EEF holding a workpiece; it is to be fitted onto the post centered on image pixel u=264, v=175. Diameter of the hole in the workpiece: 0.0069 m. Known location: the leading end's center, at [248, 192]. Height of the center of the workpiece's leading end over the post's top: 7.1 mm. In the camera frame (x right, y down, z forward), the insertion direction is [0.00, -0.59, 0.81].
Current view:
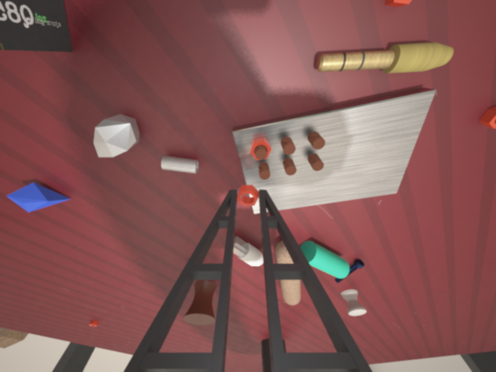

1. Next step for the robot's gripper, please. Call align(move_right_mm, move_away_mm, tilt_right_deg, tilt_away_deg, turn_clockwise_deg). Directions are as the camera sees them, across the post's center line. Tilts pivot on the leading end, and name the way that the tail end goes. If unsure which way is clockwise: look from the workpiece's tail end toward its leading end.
align(8.9, -4.9, 10, 0, 0)
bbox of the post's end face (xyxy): [259, 170, 270, 180]
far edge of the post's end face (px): [265, 180]
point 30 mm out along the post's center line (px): [270, 217]
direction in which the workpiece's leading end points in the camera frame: [0.17, -0.60, 0.78]
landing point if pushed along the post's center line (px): [248, 184]
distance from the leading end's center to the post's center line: 10.2 mm
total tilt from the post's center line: 10°
